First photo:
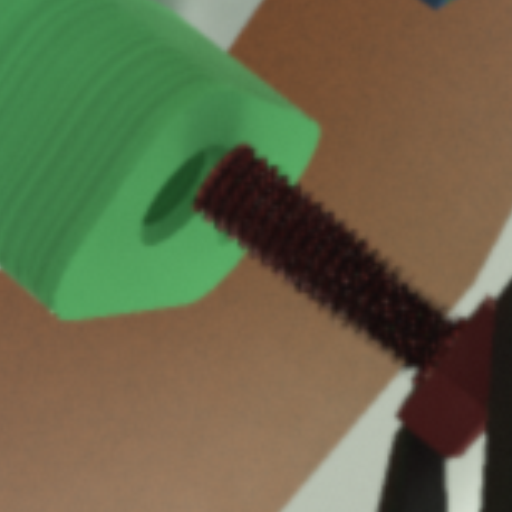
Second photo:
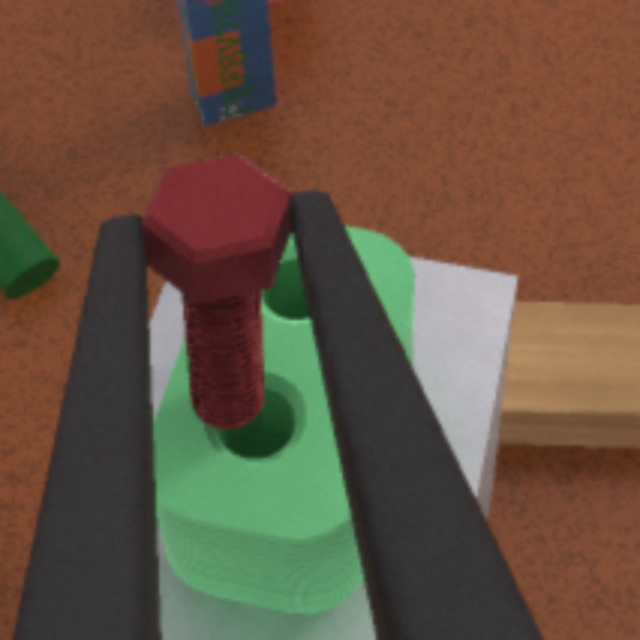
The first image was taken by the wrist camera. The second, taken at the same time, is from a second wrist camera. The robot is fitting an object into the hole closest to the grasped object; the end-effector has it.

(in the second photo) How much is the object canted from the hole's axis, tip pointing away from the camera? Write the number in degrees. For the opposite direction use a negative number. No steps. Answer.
-5
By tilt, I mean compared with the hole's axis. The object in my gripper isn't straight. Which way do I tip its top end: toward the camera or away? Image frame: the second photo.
Toward the camera.
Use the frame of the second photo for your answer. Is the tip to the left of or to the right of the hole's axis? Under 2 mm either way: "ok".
Left
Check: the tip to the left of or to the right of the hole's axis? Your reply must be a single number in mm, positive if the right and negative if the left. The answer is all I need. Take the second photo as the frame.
-4.0
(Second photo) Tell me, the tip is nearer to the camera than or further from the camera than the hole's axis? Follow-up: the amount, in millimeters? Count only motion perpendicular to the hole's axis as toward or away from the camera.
2.8 mm further
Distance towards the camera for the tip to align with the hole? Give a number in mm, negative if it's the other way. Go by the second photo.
2.8
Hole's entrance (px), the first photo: (184, 195)
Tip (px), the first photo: (219, 176)
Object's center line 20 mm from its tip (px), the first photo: (337, 270)
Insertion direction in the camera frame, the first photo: [-0.78, -0.62, 0.12]
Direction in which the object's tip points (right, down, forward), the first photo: [-0.79, -0.62, 0.02]
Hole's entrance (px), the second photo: (255, 417)
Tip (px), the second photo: (227, 399)
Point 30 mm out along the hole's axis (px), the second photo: (242, 317)
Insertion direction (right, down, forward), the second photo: [0.00, 0.69, 0.73]
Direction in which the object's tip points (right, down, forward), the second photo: [-0.04, 0.76, 0.65]
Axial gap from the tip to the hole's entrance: 2.1 mm
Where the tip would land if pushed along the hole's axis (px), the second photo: (228, 406)
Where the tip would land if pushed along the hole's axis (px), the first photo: (207, 166)
